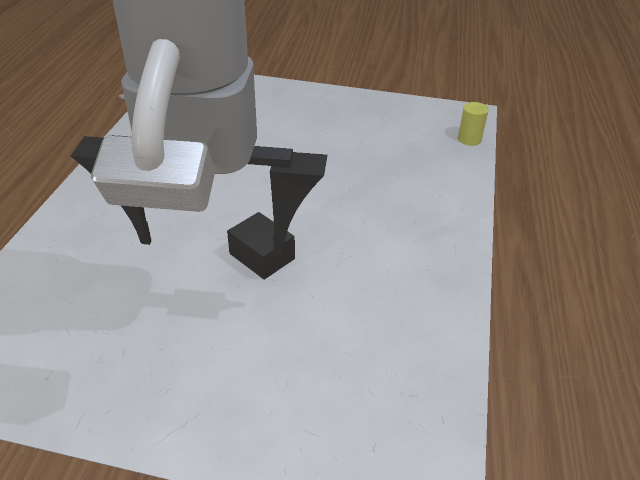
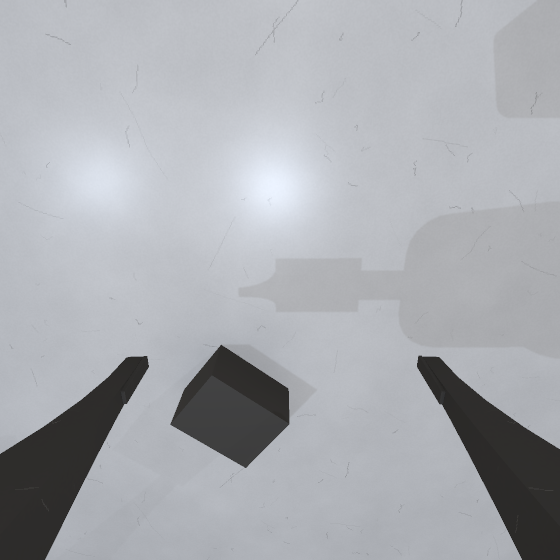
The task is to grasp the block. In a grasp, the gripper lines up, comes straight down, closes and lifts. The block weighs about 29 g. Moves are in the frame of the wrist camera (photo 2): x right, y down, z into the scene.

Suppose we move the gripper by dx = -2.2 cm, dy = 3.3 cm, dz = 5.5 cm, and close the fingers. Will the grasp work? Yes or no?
Yes
